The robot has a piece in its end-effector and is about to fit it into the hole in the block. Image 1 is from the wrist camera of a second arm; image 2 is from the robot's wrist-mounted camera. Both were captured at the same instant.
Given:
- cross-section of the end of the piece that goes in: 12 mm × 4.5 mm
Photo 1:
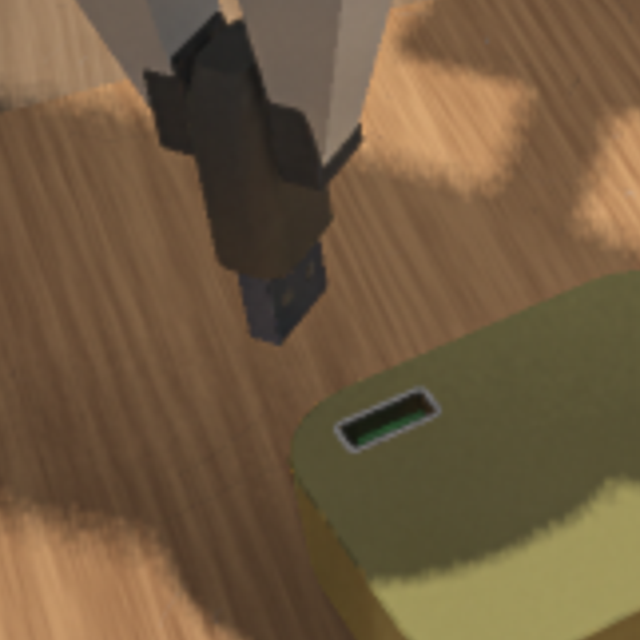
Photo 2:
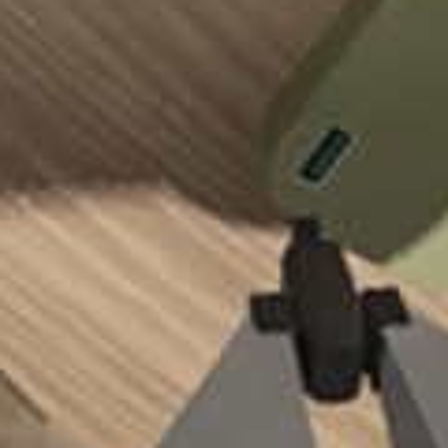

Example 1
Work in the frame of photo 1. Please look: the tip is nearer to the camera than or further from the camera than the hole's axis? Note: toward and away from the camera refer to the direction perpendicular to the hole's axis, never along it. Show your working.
Photo 1: tip at (290, 312), hole at (387, 419)
Photo 2: tip at (302, 245), hole at (324, 155)
Let g be the gap along the axis, d the offset away from photo 1's camera, and s the offset to the right in photo 1
s ≈ -9.7 mm
In photo 1 it looks 15.3 mm out along the axis: 0.71 g + 0.71 d + 0.02 s = 15.3
In photo 2 it looks 13.9 mm out along the axis: 0.41 g - 0.87 d - 0.28 s = 13.9
Solving: g = 23.6 mm, d = -1.7 mm
Answer: nearer

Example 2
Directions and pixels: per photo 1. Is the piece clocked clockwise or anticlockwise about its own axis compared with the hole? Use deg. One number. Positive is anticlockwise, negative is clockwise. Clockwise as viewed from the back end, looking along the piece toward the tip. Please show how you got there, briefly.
Across its tip, its midline runs from (274, 307) to (305, 317)
Matched to the hole, that would run from (282, 302) to (297, 322)
So it's rolled about 34° anticlockwise
Answer: 34
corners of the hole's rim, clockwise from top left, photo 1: (337, 427), (420, 390), (437, 412), (353, 449)
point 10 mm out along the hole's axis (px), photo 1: (378, 366)
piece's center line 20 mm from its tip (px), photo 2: (317, 302)
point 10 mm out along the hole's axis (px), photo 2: (332, 175)
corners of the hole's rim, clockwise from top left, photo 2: (333, 123), (354, 136), (316, 186), (295, 173)
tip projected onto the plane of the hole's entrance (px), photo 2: (289, 190)
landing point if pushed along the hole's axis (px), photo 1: (316, 442)

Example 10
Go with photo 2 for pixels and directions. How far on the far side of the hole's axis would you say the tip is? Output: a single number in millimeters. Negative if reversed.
5.1
